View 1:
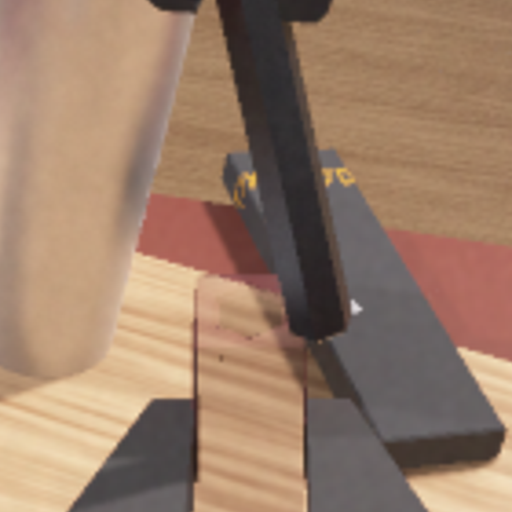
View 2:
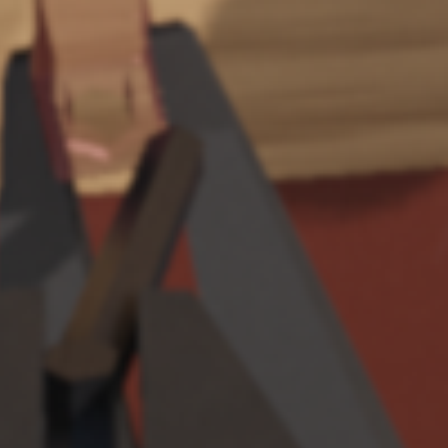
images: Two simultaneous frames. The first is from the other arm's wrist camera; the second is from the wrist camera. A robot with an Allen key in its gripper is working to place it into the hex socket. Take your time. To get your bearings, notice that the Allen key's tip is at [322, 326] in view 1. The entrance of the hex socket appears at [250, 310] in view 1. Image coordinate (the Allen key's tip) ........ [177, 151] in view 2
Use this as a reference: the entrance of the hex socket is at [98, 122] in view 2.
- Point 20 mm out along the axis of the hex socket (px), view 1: [249, 133]
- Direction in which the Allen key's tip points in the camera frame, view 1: [0.19, 0.91, 0.36]
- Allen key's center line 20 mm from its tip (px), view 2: [137, 252]
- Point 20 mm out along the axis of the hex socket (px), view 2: [100, 238]
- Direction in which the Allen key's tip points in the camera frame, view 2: [0.20, -0.31, 0.93]
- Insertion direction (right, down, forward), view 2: [-0.01, -0.39, 0.92]
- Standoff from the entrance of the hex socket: 1.2 mm
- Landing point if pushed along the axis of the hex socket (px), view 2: [176, 144]
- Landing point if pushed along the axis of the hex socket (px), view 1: [321, 336]
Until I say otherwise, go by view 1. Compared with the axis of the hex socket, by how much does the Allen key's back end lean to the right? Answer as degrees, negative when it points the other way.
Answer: -11
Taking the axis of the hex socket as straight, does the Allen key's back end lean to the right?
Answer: No
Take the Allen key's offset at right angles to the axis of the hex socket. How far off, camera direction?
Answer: 3.9 mm too close to the camera.
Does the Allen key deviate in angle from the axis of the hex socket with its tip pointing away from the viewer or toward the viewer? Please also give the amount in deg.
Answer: 7° toward
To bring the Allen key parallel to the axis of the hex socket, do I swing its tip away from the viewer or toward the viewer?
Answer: Away
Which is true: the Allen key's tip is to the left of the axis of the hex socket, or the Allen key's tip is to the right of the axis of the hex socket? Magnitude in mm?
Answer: 6.8 mm right
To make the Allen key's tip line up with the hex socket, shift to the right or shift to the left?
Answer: Left
